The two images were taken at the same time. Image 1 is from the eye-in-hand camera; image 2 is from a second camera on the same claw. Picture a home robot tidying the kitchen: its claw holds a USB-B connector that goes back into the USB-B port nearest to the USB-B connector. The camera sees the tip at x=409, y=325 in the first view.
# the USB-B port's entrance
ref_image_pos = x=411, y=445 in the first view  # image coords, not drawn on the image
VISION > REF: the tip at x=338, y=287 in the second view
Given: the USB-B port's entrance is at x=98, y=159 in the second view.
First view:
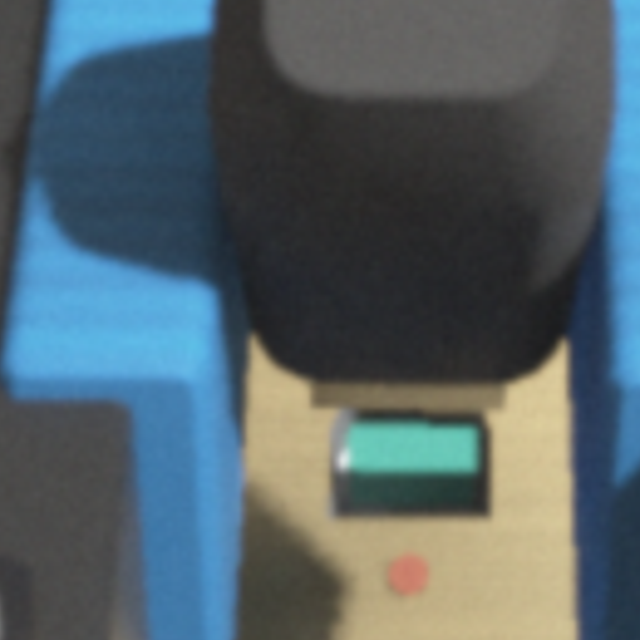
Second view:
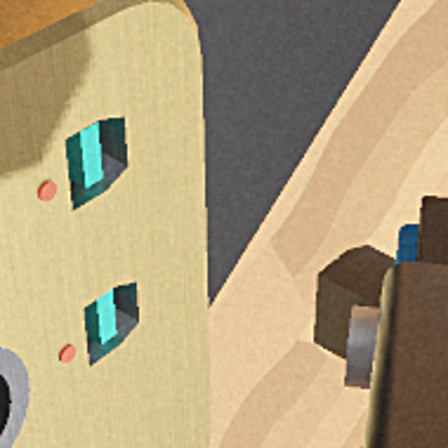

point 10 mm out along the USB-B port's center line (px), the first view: x=410, y=407
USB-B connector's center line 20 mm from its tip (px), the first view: x=410, y=202
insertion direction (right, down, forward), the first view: [-0.02, 0.25, 0.97]
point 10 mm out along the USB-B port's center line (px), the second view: x=179, y=202
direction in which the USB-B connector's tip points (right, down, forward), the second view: [-0.85, -0.45, 0.28]
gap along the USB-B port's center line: 28.2 mm
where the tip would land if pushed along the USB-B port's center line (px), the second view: x=98, y=158
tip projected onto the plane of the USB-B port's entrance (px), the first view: x=410, y=444
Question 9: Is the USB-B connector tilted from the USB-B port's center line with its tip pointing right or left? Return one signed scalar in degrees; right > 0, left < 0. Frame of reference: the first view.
0
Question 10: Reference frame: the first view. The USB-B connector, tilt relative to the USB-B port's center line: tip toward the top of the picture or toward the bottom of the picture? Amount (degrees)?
0°
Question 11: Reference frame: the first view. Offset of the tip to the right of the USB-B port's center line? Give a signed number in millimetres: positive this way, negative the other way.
0.0
